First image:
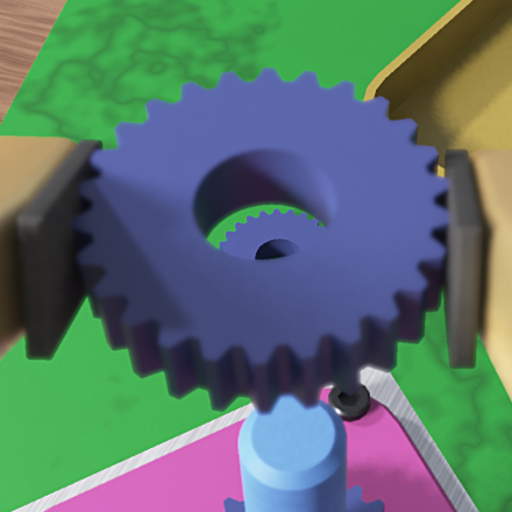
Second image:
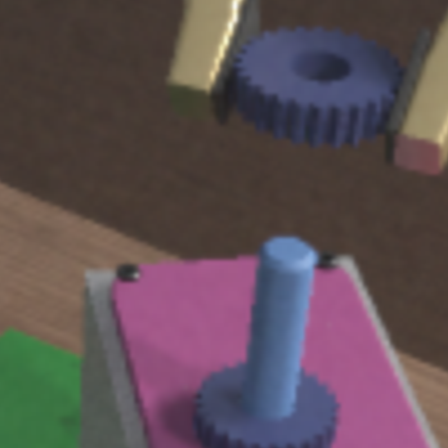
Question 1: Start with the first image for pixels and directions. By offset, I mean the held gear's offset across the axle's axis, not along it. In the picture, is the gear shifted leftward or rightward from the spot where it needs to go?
It's shifted leftward.

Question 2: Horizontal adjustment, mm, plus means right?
1 mm

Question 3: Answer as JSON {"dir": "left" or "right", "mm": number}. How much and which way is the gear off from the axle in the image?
{"dir": "left", "mm": 1}
